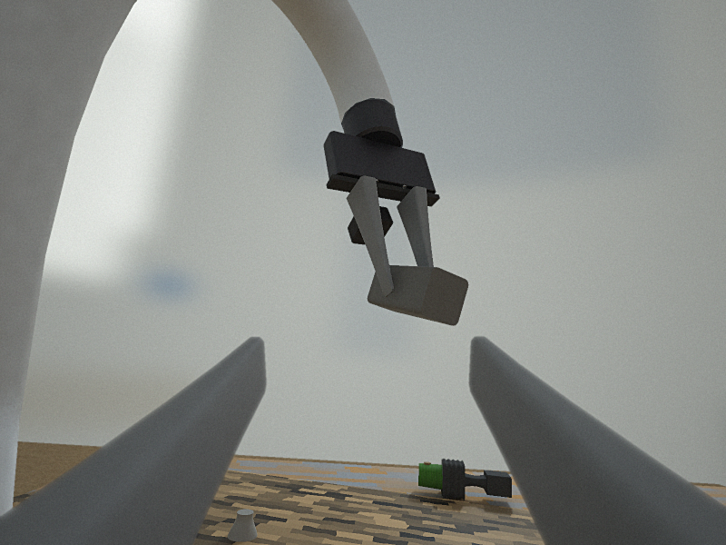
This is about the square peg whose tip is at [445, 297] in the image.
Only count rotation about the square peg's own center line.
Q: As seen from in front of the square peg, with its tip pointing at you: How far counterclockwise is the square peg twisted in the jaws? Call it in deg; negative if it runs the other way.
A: -14.9
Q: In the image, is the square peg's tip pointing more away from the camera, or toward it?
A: Toward
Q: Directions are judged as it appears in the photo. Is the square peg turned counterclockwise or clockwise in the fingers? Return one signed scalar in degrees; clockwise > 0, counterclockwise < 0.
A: 14.9
